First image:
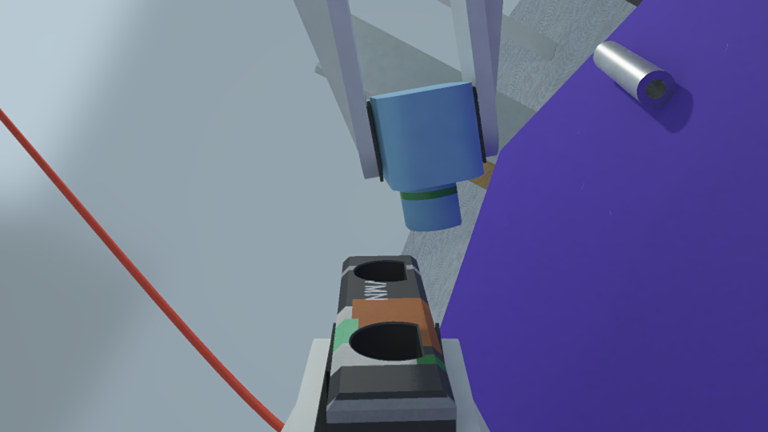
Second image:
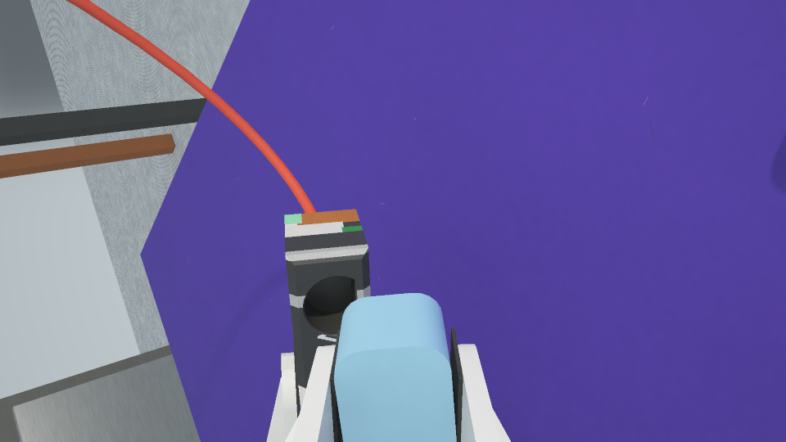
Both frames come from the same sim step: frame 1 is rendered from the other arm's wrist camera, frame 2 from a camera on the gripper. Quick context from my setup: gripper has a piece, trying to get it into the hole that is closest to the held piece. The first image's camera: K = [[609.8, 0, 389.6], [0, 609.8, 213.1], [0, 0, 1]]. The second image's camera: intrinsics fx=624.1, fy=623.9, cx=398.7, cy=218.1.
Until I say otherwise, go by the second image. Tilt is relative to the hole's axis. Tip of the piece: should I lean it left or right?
Left.
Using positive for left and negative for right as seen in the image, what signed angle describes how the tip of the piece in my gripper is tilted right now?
-9°
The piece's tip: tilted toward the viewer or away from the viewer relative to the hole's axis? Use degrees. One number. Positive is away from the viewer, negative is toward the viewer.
+3
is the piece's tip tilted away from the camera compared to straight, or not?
yes
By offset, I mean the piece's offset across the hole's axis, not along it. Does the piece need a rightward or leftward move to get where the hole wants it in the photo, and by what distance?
Leftward, 15.5 mm
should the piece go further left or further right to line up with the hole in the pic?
further left
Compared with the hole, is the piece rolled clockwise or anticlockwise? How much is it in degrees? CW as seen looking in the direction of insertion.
4° anticlockwise
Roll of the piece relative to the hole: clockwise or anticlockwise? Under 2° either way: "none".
Anticlockwise
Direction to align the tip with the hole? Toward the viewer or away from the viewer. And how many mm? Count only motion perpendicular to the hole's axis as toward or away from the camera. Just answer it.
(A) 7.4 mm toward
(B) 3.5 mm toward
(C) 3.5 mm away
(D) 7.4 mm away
B
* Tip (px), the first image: (438, 222)
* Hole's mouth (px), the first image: (386, 270)
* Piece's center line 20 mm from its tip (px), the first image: (428, 158)
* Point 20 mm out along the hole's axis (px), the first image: (386, 208)
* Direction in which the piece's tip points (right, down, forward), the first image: [0.17, 0.96, 0.22]
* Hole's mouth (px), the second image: (337, 306)
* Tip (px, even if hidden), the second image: (396, 329)
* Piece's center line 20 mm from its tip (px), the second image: (396, 368)
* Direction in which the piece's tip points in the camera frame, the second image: [-0.01, -0.35, 0.94]
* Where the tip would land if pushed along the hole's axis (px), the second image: (387, 303)
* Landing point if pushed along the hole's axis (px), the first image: (437, 270)
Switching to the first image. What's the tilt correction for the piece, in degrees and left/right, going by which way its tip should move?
9° left
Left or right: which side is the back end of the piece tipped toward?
Left
